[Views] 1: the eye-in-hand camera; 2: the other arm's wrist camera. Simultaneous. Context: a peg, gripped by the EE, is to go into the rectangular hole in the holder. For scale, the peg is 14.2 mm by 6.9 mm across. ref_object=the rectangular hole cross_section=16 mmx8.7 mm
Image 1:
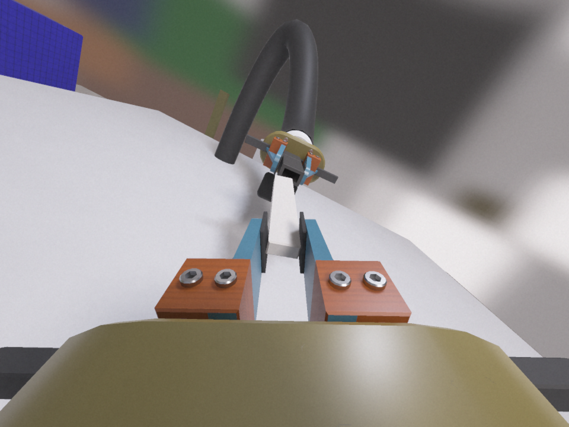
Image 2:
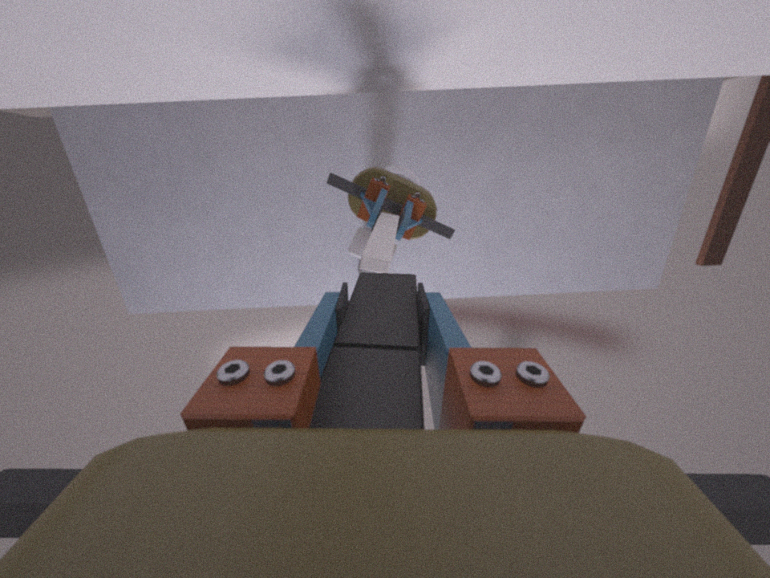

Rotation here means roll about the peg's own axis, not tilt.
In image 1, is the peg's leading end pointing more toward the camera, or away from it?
Away

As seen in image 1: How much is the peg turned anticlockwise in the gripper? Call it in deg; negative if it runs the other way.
-12

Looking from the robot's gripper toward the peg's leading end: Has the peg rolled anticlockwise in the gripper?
No

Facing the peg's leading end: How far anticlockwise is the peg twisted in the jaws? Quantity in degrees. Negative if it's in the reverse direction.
+12

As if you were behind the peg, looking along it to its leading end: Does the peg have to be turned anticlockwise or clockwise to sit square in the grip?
Anticlockwise

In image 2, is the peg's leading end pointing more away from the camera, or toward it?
Toward
